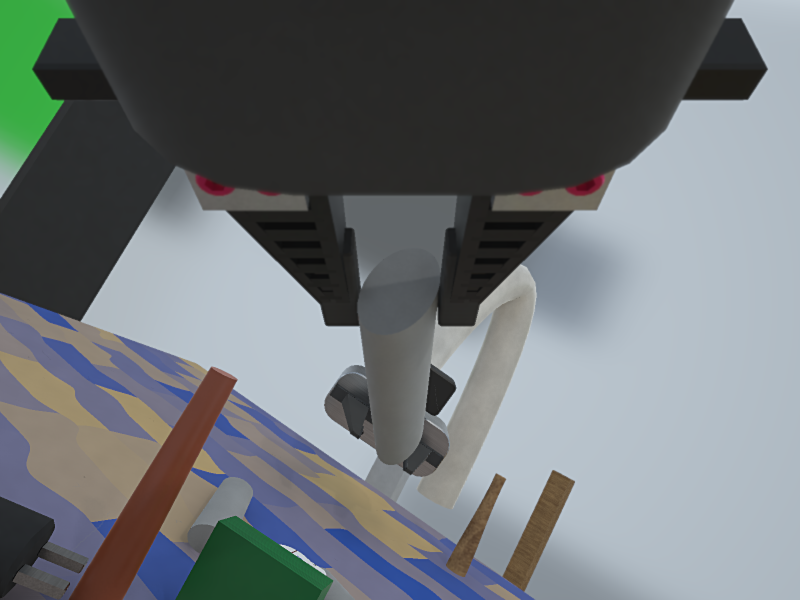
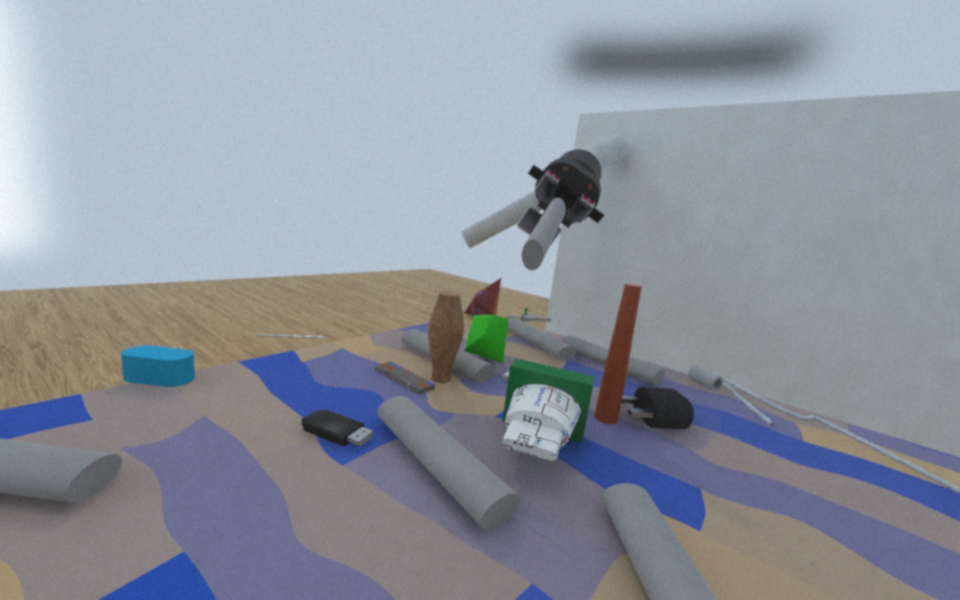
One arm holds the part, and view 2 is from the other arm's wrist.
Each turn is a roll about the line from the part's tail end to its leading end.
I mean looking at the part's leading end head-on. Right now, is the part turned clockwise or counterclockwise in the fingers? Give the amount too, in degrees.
Counterclockwise, 30°
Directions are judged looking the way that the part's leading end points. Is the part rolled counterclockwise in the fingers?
No
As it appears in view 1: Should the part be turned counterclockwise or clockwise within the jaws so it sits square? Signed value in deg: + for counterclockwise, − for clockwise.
30
